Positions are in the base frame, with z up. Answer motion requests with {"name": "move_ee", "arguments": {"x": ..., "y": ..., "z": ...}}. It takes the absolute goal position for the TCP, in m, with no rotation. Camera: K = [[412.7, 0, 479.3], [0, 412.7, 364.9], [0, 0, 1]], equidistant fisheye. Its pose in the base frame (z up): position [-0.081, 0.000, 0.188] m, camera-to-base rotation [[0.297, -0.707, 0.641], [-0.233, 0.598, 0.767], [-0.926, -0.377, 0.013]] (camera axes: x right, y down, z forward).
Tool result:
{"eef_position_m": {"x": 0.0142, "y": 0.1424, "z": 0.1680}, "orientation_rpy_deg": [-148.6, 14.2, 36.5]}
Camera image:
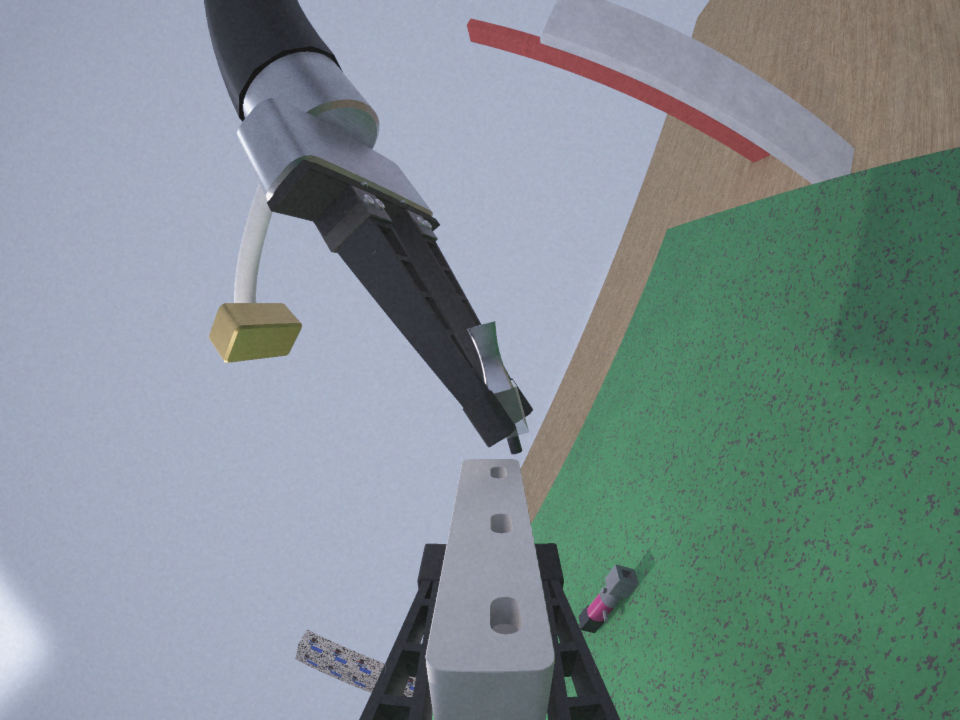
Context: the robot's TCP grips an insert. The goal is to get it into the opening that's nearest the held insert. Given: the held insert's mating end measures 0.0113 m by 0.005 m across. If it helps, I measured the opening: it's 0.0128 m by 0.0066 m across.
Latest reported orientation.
[-148.6, 14.2, 36.5]
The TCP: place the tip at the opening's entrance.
{"name": "move_ee", "arguments": {"x": 0.0011, "y": 0.1421, "z": 0.1722}}
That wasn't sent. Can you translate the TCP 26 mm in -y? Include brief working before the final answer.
Now at {"x": 0.0142, "y": 0.1424, "z": 0.1680}
Move by {"x": 0.0000, "y": -0.0260, "z": 0.0000}
x: 0.0142 + 0.0000 = 0.0142
y: 0.1424 - 0.0260 = 0.1164
z: 0.1680 + 0.0000 = 0.1680
=> {"name": "move_ee", "arguments": {"x": 0.0142, "y": 0.1164, "z": 0.1680}}
